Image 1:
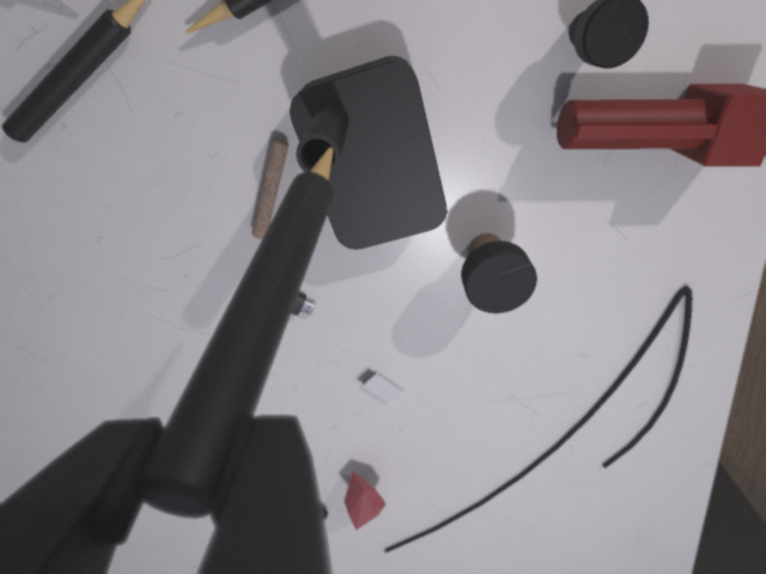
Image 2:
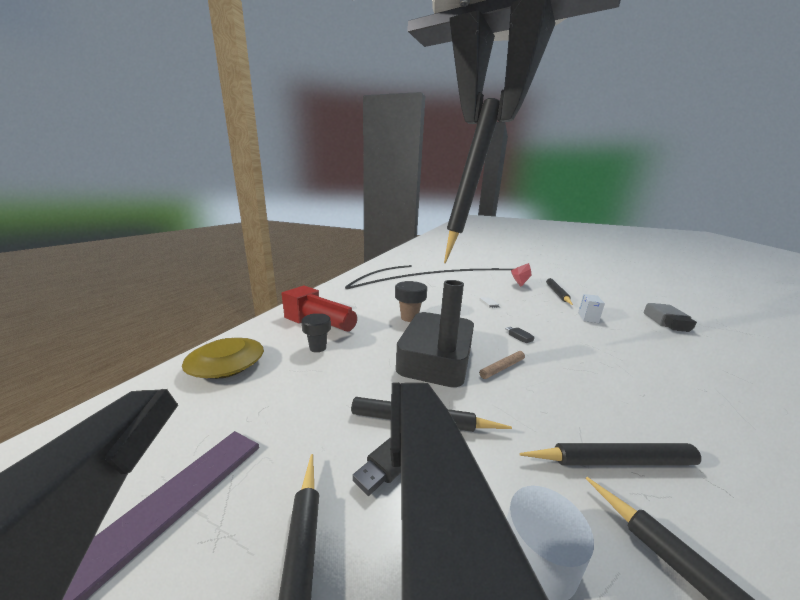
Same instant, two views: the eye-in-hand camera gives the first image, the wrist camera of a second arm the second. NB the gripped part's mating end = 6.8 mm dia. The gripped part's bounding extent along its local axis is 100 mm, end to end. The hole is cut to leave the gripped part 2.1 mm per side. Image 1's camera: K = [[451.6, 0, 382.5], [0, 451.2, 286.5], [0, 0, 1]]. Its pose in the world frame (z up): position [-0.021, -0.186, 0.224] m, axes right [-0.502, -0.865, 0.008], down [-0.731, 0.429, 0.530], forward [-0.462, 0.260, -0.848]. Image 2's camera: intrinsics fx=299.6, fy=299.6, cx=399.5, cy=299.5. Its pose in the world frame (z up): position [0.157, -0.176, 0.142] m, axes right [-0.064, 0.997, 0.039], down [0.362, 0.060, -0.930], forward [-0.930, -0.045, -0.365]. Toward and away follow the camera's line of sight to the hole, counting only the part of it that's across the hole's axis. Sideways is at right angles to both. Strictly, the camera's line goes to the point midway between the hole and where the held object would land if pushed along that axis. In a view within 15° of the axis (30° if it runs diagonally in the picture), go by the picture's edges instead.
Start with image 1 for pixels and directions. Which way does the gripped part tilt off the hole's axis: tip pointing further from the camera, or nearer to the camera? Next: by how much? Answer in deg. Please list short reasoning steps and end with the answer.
If it were straight, the gripped part would be seen about 16° from end-on
It's seen about 29° from end-on
Its rear end leans 29 - 16 = 13° further from the camera, so its tip points nearer to the camera
Final answer: Nearer, 13°
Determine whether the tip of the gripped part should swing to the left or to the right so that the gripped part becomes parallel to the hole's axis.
Left
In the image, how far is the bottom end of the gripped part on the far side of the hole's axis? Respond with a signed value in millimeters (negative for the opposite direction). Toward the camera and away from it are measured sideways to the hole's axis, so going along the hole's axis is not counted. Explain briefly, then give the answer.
Image 1: tip at (330, 149), hole at (317, 156)
Image 2: tip at (444, 263), hole at (453, 282)
Let g be the gap along the axis, d the offset away from image 1's camera, and s the offset to the right in image 1
s ≈ 2.9 mm
In image 1 it looks -3.1 mm out along the axis: 0.3 g + 0.95 d - 0.03 s = -3.1
In image 2 it looks 12.6 mm out along the axis: 0.95 g + 0.21 d + 0.22 s = 12.6
Solving: g = 14.3 mm, d = -7.7 mm
Final answer: -7.7
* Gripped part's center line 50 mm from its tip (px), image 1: (282, 259)
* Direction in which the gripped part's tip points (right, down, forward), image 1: [0.12, -0.68, 0.72]
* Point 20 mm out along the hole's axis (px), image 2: (456, 255)
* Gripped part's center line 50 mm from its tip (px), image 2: (467, 188)
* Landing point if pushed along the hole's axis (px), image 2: (442, 283)
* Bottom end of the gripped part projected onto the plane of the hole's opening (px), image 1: (334, 137)
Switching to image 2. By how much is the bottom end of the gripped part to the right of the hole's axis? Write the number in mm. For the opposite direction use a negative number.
-7.6
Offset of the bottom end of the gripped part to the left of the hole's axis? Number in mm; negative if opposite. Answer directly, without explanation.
7.6
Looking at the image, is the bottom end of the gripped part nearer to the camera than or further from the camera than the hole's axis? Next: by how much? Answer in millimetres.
Nearer, 3.1 mm
